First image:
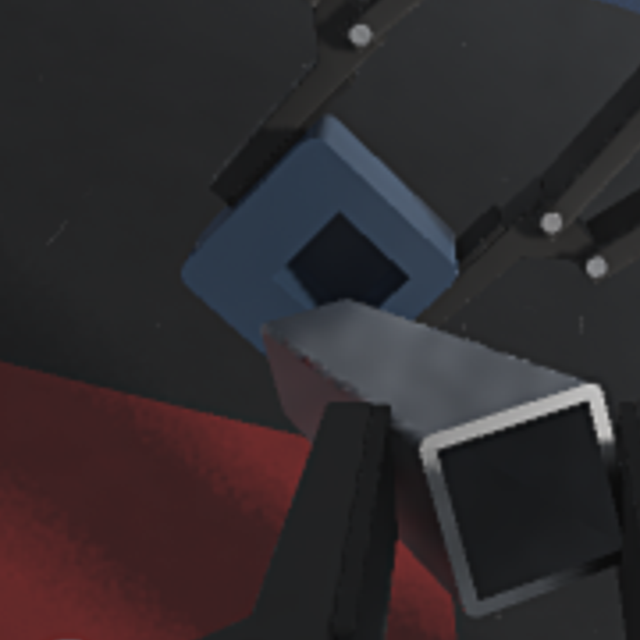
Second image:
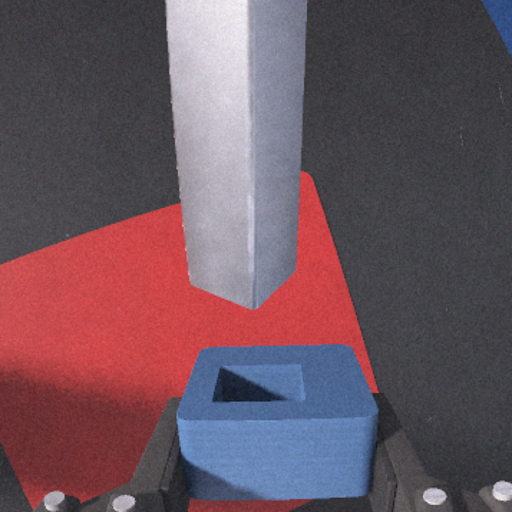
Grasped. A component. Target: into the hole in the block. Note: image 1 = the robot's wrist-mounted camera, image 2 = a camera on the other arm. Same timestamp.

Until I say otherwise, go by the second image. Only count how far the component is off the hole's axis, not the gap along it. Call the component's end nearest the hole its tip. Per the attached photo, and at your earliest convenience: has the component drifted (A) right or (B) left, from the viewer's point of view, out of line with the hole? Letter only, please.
B

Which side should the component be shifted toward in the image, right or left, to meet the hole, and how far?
Right, 3 mm

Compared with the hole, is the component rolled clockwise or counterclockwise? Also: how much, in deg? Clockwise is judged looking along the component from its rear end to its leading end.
32 degrees clockwise

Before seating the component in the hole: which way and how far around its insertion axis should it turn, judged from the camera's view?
counterclockwise 32°

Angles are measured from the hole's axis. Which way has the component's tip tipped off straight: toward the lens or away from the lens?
Away from the lens, by 24°.

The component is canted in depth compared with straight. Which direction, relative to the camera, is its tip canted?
Away from the camera

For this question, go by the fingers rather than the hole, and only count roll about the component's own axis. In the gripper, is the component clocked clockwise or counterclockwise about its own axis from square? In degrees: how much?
14 degrees counterclockwise

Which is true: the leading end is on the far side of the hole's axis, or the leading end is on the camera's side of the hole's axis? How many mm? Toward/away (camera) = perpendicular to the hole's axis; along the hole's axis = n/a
7 mm to the far side

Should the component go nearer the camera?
Yes
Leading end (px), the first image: (318, 357)
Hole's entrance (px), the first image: (340, 277)
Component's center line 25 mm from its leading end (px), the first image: (341, 373)
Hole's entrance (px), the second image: (259, 381)
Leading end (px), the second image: (243, 275)
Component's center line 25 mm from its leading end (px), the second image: (240, 184)
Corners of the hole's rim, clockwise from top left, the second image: (220, 365), (300, 364), (305, 400), (211, 402)
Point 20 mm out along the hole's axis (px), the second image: (256, 305)
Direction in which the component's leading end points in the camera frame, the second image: [-0.02, 0.72, 0.69]
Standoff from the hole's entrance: 26 mm
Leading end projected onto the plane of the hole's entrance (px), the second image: (247, 370)
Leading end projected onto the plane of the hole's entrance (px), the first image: (329, 309)

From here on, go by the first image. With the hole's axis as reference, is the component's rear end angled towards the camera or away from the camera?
Towards

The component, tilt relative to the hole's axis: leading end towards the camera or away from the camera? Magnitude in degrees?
21 degrees away
